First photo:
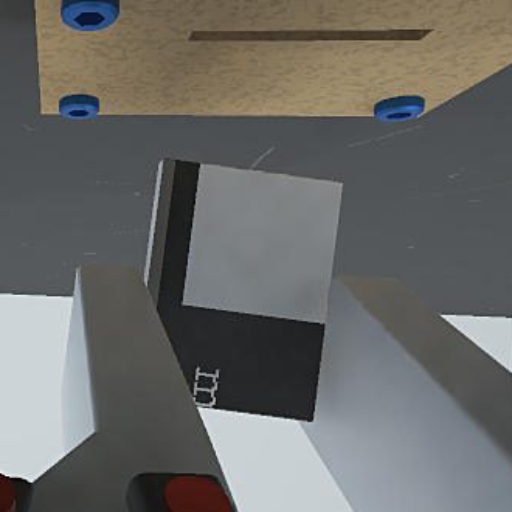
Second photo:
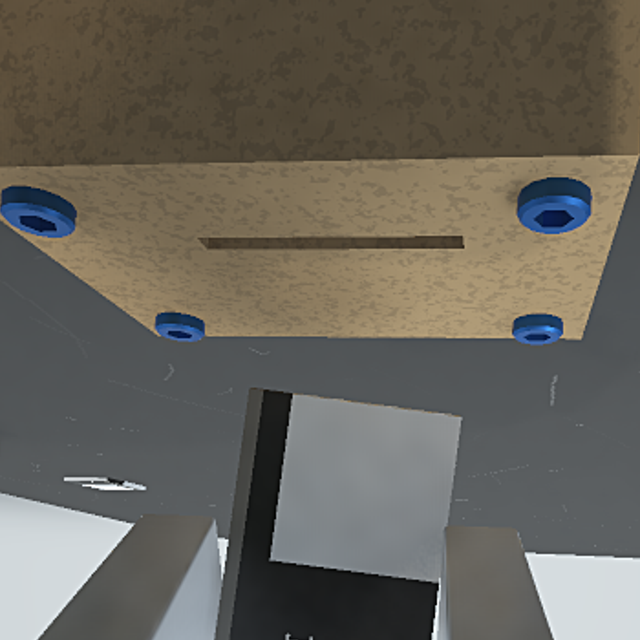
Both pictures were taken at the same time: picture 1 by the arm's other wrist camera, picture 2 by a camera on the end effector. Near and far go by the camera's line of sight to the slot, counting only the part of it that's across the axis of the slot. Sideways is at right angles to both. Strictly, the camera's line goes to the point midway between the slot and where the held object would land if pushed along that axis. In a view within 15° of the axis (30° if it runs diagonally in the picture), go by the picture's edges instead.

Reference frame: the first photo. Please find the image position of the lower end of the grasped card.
x=250, y=171

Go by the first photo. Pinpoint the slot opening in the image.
x=305, y=35

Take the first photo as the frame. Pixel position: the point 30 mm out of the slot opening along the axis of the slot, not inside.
x=296, y=314

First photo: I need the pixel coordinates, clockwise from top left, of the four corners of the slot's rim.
x=192, y=31, x=433, y=29, x=420, y=40, x=187, y=41

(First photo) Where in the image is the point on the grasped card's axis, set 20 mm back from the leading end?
x=231, y=319

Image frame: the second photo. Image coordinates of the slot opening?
x=330, y=243

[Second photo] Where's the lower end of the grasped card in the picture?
x=356, y=403

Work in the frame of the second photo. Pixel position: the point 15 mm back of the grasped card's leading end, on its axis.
x=338, y=534

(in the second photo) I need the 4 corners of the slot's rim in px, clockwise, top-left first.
x=197, y=237, x=463, y=235, x=464, y=248, x=207, y=249

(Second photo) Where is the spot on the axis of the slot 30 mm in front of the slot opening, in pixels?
x=314, y=571

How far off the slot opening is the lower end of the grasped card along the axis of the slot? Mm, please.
10.5 mm

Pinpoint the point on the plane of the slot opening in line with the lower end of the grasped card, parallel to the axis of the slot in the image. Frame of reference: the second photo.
x=360, y=311

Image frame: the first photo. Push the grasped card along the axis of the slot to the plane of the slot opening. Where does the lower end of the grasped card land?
x=252, y=93

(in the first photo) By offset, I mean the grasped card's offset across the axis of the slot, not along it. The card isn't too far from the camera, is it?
Yes, it is.

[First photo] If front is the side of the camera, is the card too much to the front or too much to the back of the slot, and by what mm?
Too much to the back, 15.9 mm.

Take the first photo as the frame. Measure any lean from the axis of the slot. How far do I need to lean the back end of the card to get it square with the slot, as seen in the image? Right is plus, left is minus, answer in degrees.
5°

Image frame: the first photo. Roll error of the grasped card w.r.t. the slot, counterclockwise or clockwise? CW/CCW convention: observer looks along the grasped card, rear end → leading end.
Clockwise

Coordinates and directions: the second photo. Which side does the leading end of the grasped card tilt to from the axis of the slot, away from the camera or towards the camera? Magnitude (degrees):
1° towards
